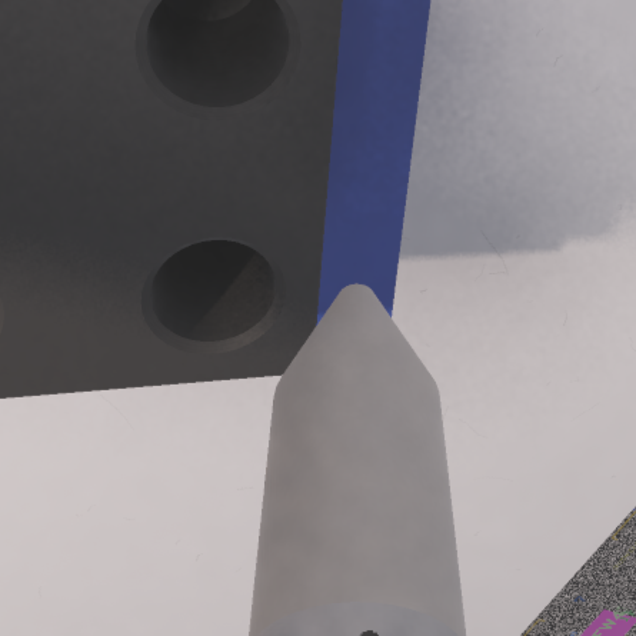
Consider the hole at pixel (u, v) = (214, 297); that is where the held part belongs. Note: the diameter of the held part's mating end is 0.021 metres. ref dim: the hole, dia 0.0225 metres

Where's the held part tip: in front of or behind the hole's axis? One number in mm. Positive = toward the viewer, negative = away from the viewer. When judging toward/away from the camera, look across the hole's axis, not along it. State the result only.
16.0
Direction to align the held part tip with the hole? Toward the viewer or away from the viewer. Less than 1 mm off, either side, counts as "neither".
Away
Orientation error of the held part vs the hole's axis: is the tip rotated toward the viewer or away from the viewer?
Toward
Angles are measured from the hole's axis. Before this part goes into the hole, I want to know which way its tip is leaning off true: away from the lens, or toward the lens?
Toward the lens
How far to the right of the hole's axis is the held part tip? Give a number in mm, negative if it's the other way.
22.2
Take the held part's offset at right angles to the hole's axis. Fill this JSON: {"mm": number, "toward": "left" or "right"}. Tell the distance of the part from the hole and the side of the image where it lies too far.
{"mm": 22.2, "toward": "right"}
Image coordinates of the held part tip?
(356, 297)
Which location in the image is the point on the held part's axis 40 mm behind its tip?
(357, 571)
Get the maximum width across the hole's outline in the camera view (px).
127 px
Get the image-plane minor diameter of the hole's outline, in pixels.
100 px
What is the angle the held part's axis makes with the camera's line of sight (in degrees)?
43°
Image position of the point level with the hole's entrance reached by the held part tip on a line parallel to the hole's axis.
(324, 198)
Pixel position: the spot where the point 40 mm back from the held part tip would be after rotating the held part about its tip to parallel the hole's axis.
(436, 543)
